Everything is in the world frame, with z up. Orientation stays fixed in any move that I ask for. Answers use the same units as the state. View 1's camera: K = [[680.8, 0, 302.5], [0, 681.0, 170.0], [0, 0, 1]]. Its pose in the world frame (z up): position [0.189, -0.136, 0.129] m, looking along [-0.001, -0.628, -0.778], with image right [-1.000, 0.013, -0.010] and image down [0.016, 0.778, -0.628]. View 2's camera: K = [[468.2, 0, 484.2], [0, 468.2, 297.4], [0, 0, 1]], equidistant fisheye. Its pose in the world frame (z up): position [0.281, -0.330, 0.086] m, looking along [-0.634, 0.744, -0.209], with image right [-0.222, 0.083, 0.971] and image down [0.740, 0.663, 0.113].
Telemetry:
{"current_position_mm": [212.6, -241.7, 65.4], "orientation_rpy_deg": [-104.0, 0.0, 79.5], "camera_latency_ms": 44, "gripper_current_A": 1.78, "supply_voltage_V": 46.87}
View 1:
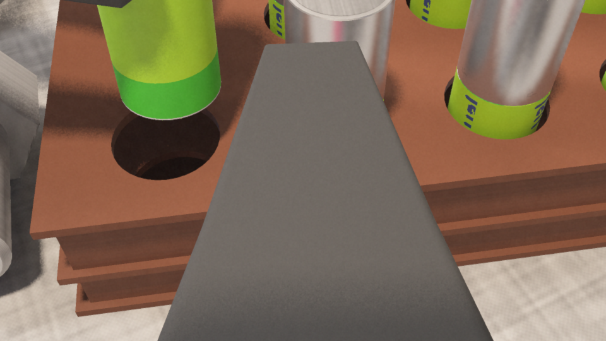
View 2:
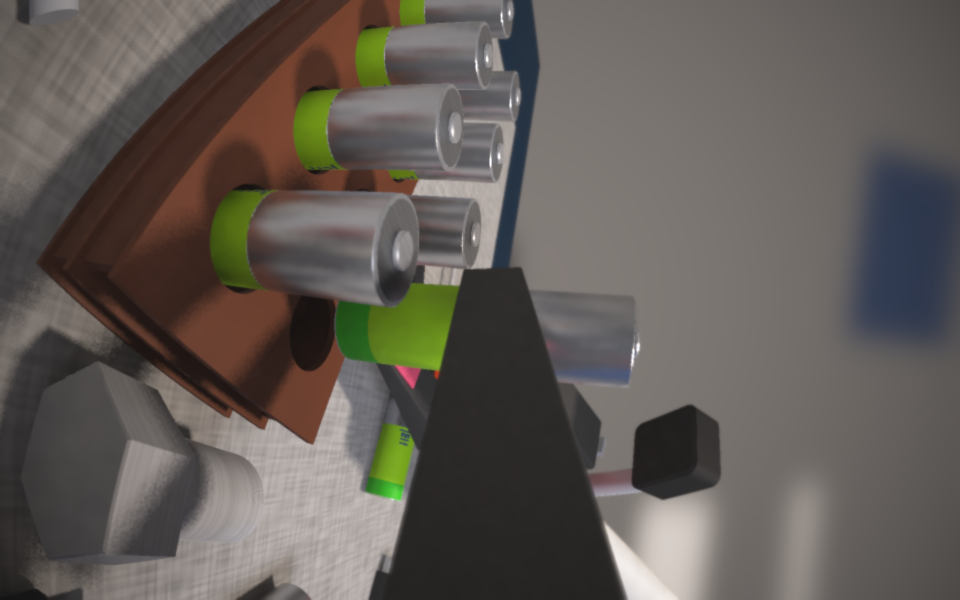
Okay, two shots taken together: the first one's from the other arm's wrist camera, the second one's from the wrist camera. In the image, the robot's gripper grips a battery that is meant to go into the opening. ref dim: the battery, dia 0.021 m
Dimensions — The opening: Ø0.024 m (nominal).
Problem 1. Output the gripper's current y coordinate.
-241.7 mm

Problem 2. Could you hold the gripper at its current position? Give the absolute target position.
[212.6, -241.7, 65.4]
